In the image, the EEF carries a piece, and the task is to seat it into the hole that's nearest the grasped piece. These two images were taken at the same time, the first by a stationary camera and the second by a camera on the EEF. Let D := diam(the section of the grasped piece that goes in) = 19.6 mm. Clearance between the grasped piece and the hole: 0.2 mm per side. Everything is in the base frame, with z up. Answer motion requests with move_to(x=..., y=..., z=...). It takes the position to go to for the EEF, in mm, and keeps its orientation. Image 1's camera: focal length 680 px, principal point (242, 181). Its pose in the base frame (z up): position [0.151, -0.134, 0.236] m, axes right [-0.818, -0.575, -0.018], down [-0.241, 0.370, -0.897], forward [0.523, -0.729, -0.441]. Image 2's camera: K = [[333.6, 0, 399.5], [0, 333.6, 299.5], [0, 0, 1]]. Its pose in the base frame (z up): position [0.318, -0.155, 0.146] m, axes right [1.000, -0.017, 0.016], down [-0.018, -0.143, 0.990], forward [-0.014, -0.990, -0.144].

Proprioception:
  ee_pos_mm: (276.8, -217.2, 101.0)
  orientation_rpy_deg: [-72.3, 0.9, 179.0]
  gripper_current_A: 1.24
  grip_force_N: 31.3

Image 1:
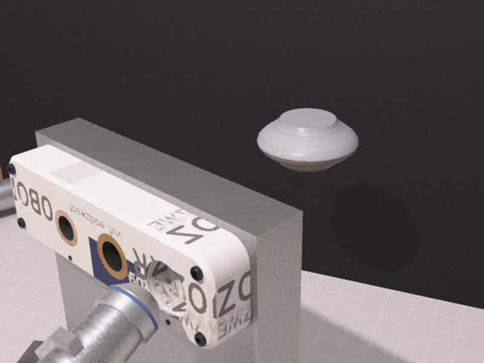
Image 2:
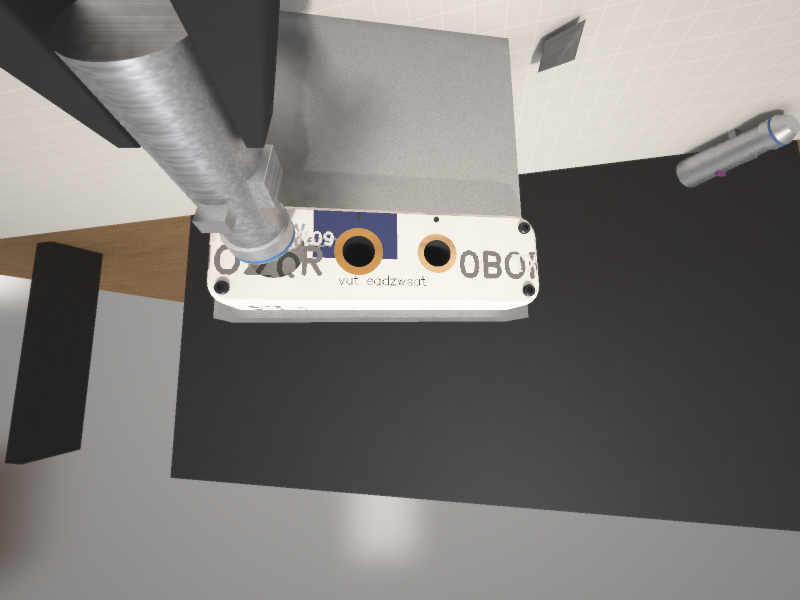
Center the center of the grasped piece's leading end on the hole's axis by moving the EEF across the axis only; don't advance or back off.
move_to(x=276.8, y=-217.2, z=99.3)
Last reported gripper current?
1.24 A
